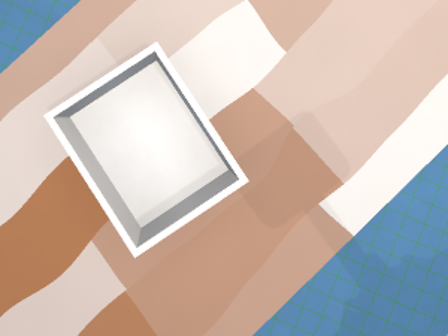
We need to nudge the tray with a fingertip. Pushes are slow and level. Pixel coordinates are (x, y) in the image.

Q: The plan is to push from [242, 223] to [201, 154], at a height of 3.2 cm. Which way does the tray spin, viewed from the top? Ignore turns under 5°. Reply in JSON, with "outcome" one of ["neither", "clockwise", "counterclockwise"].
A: {"outcome": "counterclockwise"}
